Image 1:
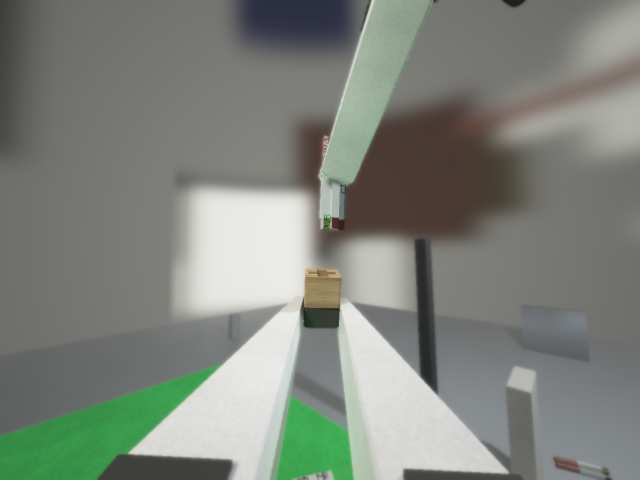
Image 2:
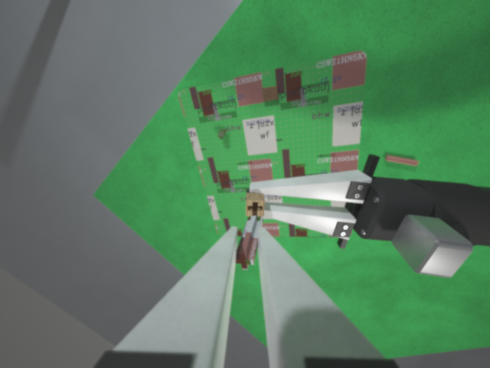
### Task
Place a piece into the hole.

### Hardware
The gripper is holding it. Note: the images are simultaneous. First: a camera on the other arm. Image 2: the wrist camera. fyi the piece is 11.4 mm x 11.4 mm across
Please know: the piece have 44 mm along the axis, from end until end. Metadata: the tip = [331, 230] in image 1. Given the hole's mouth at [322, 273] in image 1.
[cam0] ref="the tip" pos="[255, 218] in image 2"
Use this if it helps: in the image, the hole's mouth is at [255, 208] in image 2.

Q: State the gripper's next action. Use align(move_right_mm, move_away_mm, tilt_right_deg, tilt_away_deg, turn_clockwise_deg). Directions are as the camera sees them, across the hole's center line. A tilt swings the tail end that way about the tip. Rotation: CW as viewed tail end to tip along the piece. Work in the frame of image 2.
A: align(-0.1, 3.4, 11, 2, 8)
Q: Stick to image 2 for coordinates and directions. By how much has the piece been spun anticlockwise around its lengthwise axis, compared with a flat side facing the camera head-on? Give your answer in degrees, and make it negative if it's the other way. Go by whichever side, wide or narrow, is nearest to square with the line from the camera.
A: 20
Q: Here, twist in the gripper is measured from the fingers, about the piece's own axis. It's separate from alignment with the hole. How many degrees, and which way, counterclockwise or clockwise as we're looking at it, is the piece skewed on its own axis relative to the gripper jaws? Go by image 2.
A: 8 degrees counterclockwise
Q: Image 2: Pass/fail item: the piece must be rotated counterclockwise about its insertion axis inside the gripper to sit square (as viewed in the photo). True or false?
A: False
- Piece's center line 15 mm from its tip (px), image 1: [332, 198]
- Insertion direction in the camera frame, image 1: [-0.04, 0.99, 0.11]
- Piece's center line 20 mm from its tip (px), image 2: [251, 234]
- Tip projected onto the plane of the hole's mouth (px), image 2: [255, 205]
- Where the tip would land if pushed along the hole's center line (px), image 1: [329, 273]
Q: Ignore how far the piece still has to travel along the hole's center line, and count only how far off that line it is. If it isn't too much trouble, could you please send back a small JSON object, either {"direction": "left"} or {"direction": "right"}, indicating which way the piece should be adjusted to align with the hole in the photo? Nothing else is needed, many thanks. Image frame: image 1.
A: {"direction": "left"}
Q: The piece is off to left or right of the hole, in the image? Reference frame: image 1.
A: Right
